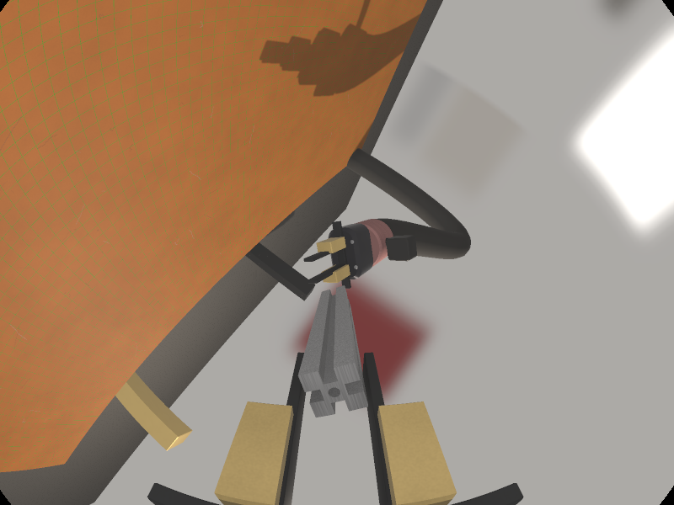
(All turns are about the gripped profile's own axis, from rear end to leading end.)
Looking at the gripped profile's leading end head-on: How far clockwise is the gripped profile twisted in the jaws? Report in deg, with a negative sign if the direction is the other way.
16

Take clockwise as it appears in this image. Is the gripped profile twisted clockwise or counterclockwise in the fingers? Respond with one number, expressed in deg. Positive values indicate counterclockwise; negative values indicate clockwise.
16

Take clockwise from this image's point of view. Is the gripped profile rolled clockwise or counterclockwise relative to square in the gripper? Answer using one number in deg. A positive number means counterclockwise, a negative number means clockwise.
16
